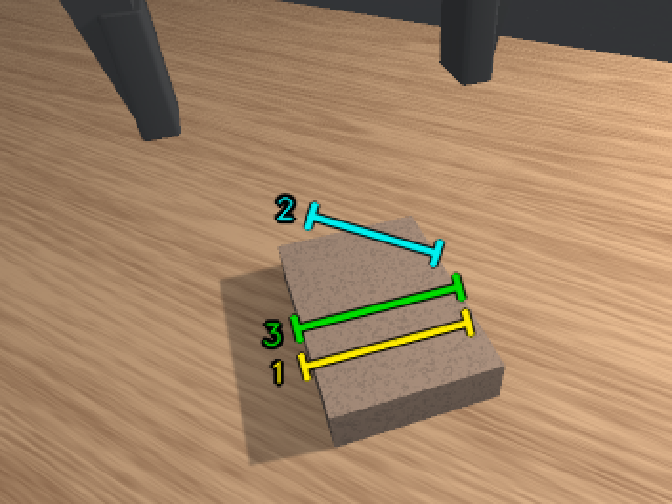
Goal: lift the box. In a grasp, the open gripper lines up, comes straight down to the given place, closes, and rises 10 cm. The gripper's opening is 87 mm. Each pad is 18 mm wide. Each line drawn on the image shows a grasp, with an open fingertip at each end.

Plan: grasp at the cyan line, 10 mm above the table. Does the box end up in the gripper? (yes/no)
no
